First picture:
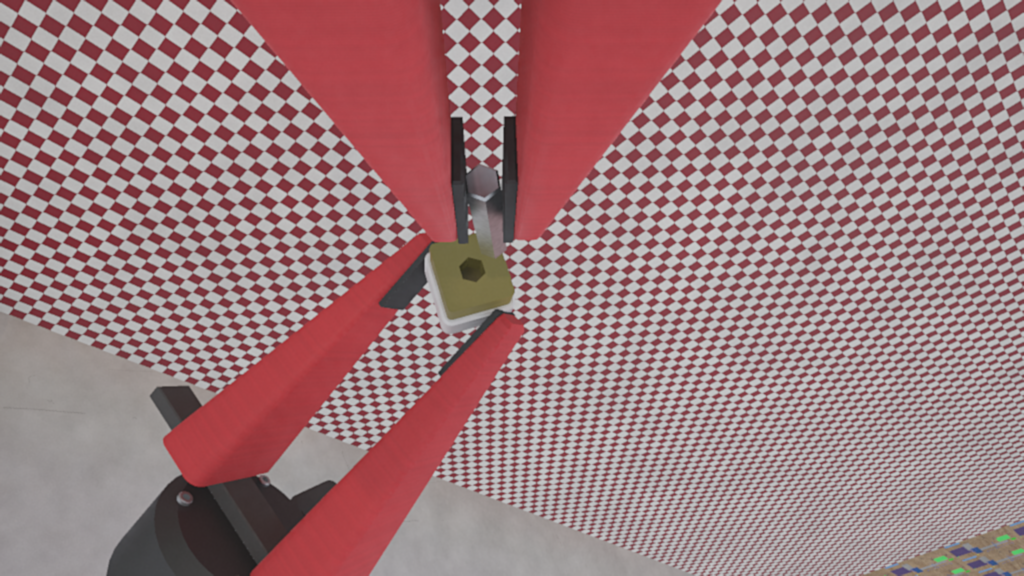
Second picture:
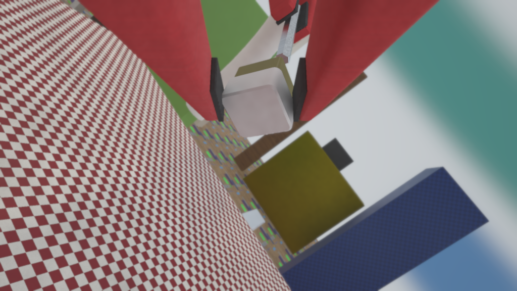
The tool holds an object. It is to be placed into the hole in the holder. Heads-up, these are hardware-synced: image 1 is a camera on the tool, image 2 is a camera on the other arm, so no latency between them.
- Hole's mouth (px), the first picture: (472, 269)
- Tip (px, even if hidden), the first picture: (492, 244)
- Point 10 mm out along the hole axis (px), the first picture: (474, 258)
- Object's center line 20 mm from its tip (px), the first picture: (489, 222)
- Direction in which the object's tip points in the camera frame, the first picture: [0.01, 0.19, 0.98]
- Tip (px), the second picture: (282, 59)
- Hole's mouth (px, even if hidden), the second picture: (267, 81)
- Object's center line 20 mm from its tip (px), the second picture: (288, 35)
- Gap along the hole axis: 24 mm
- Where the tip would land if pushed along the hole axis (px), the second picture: (274, 86)
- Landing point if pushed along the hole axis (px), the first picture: (485, 272)
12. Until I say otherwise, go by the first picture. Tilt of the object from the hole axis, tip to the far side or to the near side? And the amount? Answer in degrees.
6.4 degrees to the far side
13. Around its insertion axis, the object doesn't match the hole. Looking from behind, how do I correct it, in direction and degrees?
Counter-clockwise by 8.6°
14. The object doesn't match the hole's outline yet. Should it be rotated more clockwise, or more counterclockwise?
It should be rotated more counterclockwise.
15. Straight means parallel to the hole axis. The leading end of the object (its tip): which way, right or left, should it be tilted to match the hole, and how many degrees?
Left, 6.4°
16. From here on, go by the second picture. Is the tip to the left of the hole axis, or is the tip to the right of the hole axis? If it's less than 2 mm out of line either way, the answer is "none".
Right
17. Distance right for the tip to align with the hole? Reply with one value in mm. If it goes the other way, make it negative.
-4
